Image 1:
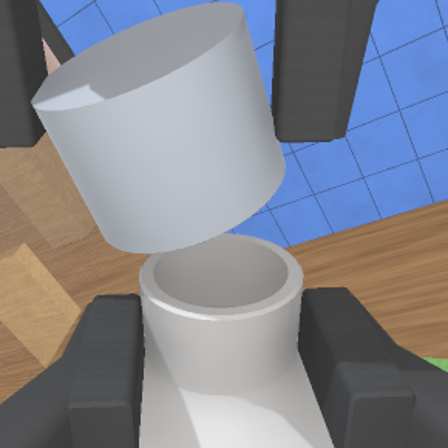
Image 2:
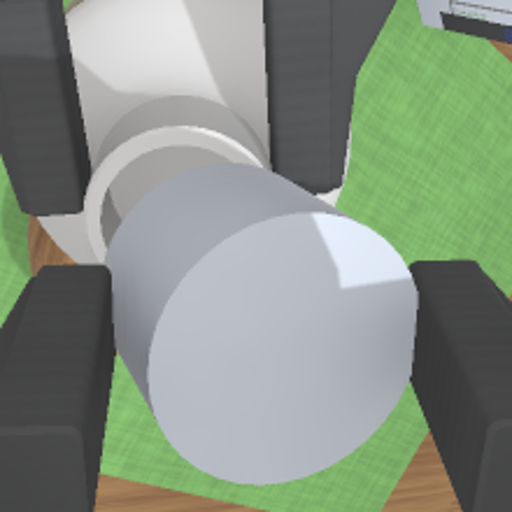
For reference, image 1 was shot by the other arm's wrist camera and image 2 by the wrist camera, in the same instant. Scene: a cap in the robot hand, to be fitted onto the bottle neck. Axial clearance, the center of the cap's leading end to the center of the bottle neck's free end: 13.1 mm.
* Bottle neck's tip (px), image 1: [220, 269]
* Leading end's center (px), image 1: [190, 193]
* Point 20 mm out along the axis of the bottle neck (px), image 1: [220, 158]
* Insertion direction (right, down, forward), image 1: [0.04, 0.82, 0.57]
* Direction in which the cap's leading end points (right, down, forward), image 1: [0.34, 0.72, 0.60]
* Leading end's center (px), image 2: [218, 281]
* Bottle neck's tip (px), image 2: [181, 223]
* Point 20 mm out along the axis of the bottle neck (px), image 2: [180, 287]
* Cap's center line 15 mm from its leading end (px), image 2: [261, 325]
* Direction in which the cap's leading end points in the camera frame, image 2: [-0.32, -0.34, 0.88]
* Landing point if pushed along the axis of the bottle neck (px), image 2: [215, 240]
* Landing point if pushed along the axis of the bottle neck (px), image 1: [192, 261]

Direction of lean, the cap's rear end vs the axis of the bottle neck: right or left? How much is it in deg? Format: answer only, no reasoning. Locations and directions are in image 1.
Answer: 18 degrees left

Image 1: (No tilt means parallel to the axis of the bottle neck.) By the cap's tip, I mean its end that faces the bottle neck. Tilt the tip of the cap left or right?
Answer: Left

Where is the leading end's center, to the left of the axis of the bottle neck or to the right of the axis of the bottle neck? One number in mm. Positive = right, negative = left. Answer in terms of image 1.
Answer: -4.9

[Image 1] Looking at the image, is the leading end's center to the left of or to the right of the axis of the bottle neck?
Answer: Left

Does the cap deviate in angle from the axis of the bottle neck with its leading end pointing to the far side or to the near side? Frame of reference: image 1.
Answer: Far side

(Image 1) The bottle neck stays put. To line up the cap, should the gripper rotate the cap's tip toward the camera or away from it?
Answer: Rotate the tip 6° toward the camera.

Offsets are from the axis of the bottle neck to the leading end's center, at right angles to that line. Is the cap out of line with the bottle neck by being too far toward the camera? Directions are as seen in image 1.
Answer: No

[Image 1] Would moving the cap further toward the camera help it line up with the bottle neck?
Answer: Yes
